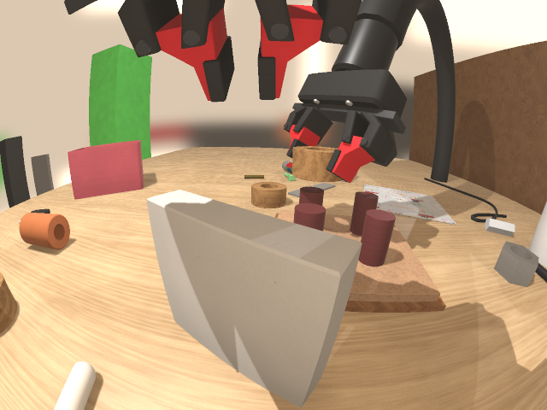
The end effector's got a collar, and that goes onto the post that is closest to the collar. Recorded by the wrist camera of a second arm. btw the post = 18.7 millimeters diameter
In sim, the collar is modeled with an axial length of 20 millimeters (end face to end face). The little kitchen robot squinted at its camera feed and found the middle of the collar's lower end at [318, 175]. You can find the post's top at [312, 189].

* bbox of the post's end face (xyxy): [300, 186, 323, 193]
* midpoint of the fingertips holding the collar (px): [316, 167]
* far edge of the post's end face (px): [312, 186]
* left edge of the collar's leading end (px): [292, 173]
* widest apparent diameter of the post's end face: 24 px
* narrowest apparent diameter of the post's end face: 6 px
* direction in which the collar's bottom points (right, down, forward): [-0.01, 0.94, 0.34]
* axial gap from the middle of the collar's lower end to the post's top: 1.15 cm
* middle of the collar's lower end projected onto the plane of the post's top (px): [317, 190]
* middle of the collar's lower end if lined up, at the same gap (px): [313, 175]
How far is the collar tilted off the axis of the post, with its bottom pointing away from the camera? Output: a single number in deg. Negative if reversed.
1.3
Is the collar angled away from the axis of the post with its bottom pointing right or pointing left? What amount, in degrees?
1.1° right
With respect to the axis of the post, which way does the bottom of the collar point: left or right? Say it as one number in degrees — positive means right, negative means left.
1.1
